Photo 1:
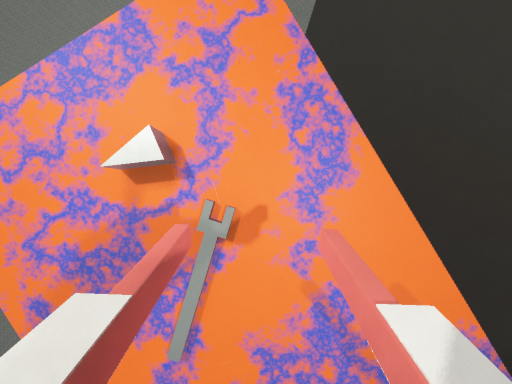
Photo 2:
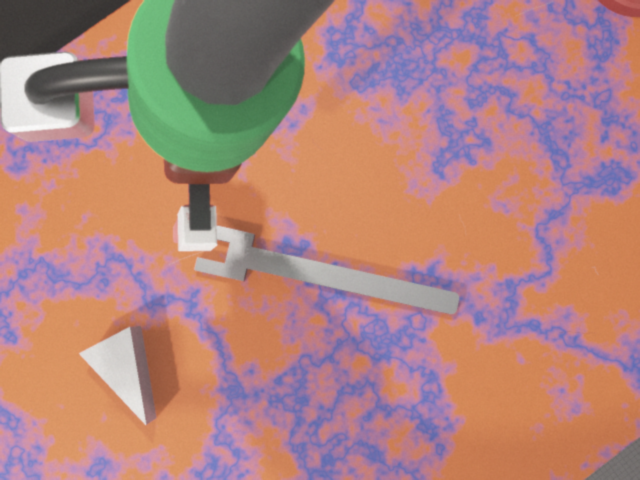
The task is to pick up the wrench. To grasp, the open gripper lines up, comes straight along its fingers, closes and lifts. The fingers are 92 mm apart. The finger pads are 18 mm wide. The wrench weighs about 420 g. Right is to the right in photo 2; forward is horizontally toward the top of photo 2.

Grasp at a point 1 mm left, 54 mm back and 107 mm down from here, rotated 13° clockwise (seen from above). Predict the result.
The fingers miss it, and close on air.
